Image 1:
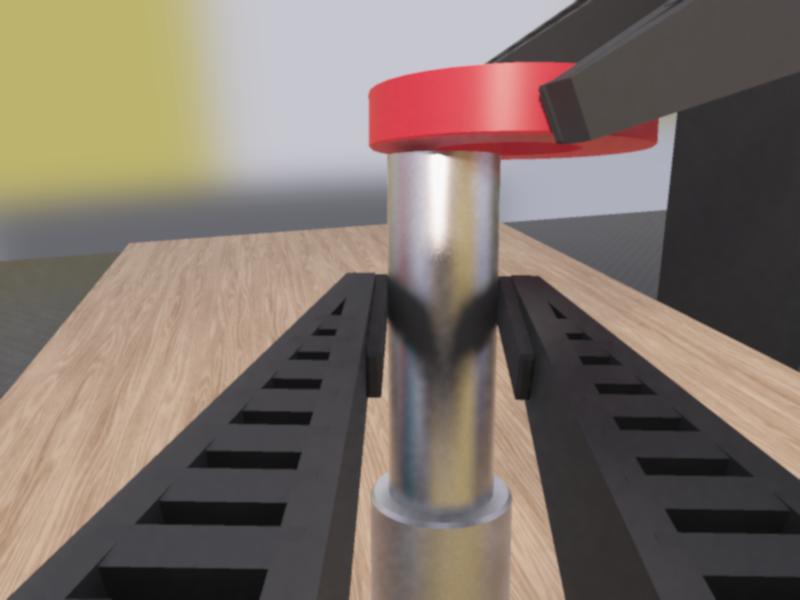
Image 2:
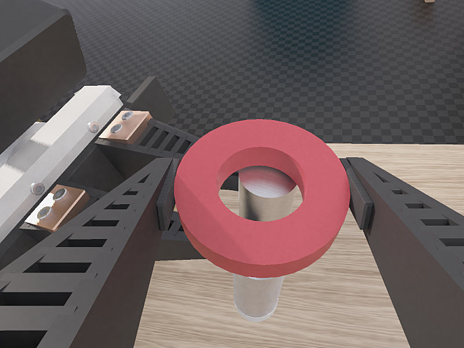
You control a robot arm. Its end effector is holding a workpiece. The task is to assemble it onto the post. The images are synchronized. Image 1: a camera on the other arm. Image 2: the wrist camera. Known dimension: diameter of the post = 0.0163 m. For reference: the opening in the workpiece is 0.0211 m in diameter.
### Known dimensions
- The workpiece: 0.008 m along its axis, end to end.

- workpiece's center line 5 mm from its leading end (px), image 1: (509, 114)
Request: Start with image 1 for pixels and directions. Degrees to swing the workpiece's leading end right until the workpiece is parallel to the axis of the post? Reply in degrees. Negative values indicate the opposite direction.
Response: 0
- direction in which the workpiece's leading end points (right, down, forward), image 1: [0.00, 0.99, 0.14]
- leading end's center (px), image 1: (508, 149)
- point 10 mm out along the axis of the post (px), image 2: (271, 147)
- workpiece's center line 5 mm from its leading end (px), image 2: (260, 187)
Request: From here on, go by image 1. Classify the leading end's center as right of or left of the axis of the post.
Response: right
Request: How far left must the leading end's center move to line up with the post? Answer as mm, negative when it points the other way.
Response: 9.2
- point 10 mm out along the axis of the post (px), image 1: (444, 83)
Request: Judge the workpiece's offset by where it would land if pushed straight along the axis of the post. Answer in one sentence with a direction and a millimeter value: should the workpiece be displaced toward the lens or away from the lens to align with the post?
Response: It should be displaced 2.1 mm toward the lens.
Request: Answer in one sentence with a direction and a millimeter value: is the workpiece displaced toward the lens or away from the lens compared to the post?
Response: It is displaced 2.1 mm away from the lens.
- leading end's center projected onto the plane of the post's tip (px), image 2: (259, 201)
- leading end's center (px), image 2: (260, 198)
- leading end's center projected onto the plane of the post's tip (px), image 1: (508, 156)
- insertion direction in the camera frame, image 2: [0.00, 0.60, 0.80]
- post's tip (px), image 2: (269, 172)
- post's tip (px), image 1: (443, 155)
